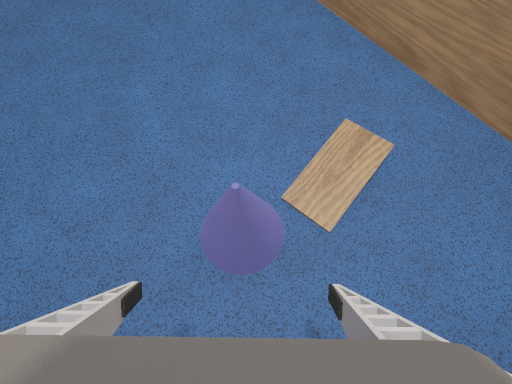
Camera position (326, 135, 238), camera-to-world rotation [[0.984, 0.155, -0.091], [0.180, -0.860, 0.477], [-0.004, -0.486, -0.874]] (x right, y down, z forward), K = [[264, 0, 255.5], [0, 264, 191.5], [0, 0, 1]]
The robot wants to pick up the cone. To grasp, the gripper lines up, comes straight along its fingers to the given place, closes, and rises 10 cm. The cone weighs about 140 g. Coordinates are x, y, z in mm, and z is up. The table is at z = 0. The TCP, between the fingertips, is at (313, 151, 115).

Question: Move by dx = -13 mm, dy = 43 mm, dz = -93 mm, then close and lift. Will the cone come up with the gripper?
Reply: No

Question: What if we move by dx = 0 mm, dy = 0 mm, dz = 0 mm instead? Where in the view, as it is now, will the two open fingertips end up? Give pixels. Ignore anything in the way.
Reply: (142, 288) and (328, 291)

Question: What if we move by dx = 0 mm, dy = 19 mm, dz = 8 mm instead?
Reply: (152, 242) and (334, 244)

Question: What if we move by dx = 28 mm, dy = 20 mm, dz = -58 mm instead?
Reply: (226, 280) and (351, 281)
